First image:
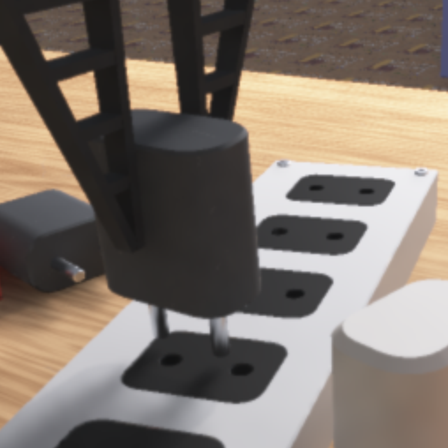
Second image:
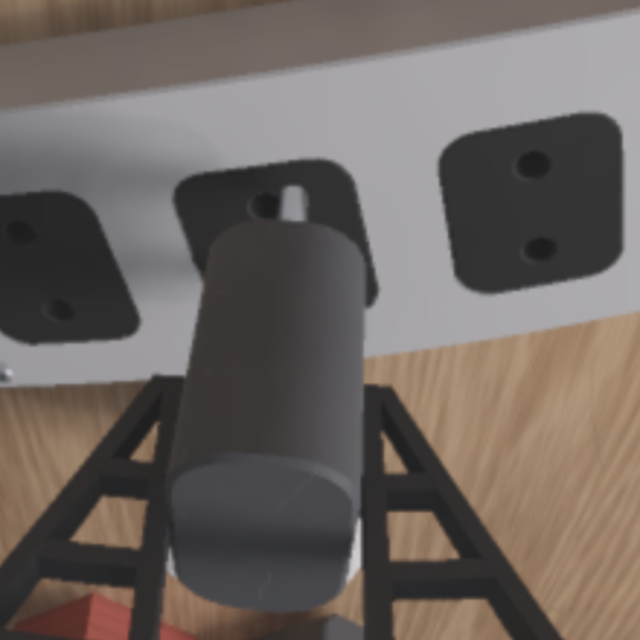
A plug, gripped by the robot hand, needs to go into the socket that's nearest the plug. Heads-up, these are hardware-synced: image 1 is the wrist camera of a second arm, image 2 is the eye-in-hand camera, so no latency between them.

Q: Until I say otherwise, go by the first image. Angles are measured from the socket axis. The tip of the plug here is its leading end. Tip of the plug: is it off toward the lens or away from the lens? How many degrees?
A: Away from the lens, 2°

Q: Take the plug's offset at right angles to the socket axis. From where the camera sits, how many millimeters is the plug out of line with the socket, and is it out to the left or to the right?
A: 3.1 mm, to the left

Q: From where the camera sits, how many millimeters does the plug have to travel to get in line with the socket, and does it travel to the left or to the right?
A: 3.1 mm, to the right

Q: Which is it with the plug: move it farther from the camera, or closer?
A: Move it closer to the camera, 5.1 mm.

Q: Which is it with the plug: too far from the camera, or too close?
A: Too far from the camera, 5.1 mm.

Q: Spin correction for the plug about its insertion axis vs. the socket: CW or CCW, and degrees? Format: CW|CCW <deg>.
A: CCW 14
